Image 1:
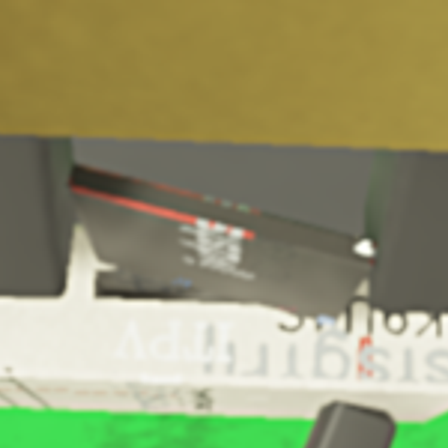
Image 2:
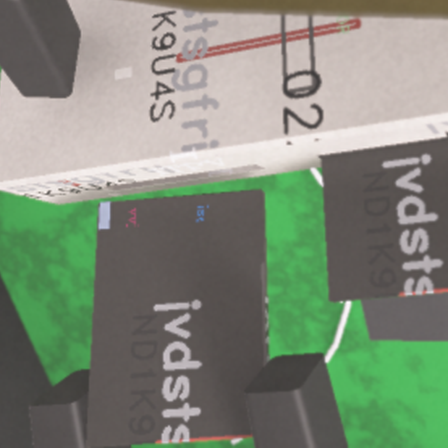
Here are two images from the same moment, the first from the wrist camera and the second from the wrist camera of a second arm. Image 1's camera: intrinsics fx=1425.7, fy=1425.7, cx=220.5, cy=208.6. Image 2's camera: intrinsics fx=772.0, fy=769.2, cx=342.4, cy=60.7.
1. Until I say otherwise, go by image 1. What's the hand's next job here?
Roll the held object 13 degrees counterclockwise, as seen from its back end. Then slide it straight in.
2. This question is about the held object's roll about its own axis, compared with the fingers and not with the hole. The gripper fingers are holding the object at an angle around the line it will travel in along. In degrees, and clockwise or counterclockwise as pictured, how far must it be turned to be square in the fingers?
13 degrees, counterclockwise
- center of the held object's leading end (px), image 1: x=218, y=285
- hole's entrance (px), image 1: x=218, y=288
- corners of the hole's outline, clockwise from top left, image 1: x=93, y=268, x=344, y=277, x=343, y=309, x=92, y=299
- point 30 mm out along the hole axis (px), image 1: x=221, y=226
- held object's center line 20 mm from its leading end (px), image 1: x=220, y=245
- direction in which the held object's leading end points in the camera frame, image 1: [-0.01, 0.22, 0.98]
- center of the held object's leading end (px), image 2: x=181, y=196
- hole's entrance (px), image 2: x=182, y=178
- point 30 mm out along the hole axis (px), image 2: x=179, y=401
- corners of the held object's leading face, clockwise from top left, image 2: x=98, y=202, x=262, y=188, x=265, y=191, x=103, y=204
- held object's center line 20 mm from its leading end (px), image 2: x=180, y=343
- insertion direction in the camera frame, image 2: [-0.06, -0.93, 0.36]
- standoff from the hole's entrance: 2.8 mm
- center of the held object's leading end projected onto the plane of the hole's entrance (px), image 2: x=182, y=177
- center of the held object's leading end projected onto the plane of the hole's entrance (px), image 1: x=218, y=289
